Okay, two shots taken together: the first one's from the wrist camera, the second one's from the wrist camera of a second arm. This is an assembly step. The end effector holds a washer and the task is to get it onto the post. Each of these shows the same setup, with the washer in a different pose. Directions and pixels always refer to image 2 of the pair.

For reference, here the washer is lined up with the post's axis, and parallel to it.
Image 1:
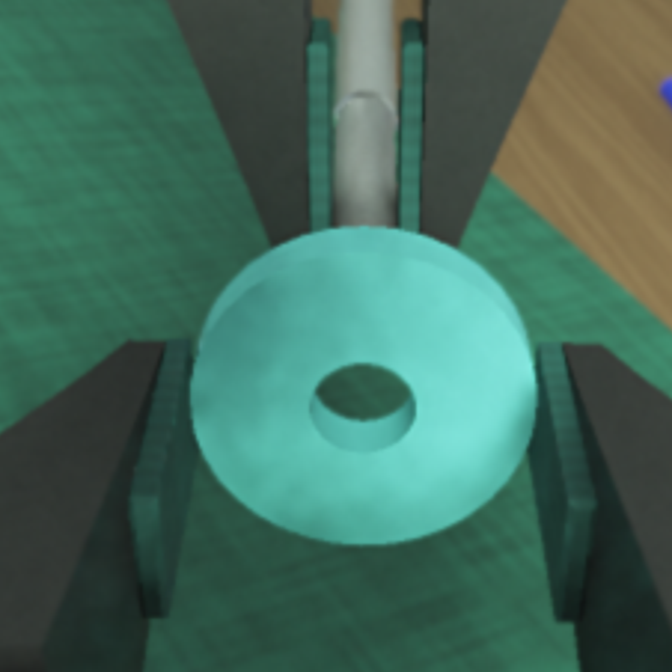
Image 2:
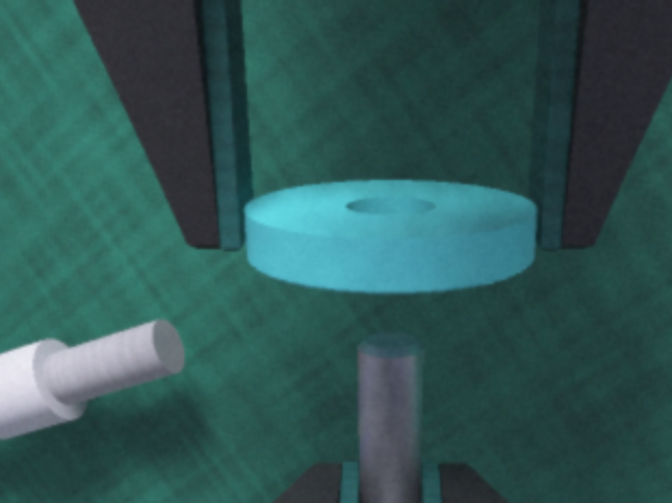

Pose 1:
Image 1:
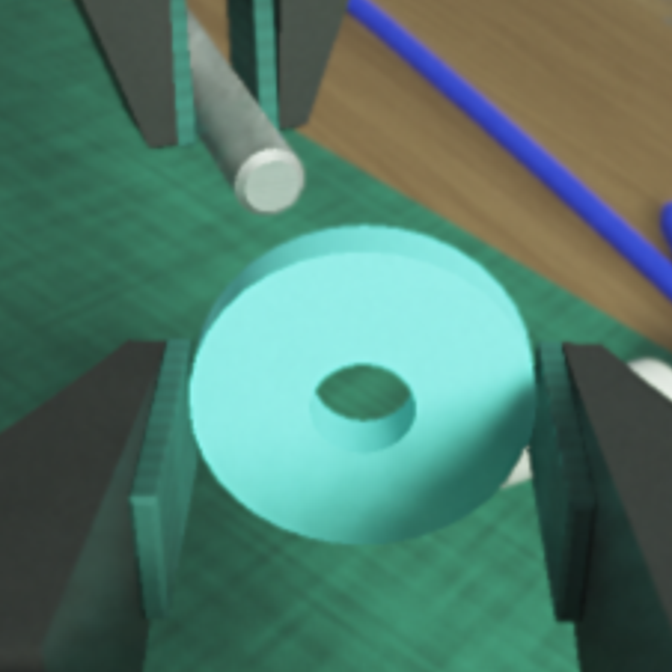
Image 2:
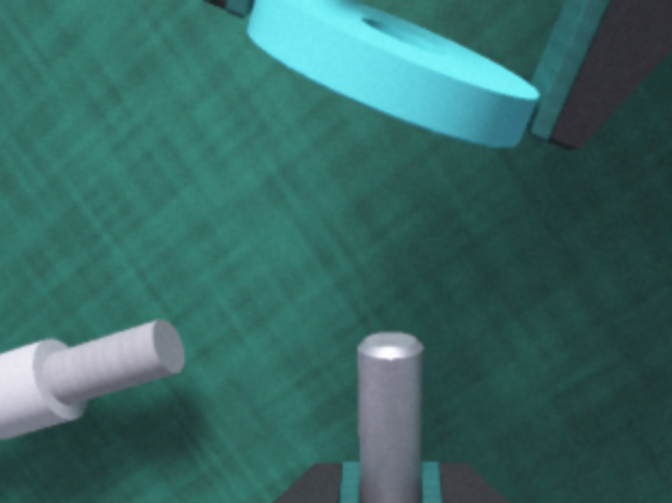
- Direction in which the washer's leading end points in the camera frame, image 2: [-0.35, 0.79, 0.50]
